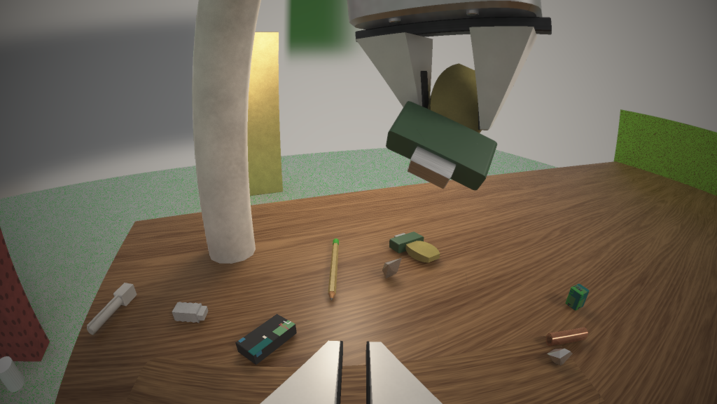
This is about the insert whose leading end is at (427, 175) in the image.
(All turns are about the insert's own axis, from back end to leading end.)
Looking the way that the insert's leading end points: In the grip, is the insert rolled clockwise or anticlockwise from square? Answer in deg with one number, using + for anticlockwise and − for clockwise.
27.0
